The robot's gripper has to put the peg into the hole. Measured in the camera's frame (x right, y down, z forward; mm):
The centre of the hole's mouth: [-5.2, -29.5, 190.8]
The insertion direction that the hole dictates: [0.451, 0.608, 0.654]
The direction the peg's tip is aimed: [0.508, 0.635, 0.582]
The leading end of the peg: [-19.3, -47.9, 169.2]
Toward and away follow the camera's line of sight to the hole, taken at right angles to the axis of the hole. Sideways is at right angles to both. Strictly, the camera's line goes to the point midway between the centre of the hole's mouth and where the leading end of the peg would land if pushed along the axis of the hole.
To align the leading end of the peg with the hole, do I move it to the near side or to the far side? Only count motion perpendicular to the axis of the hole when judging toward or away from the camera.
far side
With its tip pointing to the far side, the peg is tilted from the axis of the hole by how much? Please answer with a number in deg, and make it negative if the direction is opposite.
-5
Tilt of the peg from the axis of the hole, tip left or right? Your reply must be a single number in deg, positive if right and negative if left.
+2
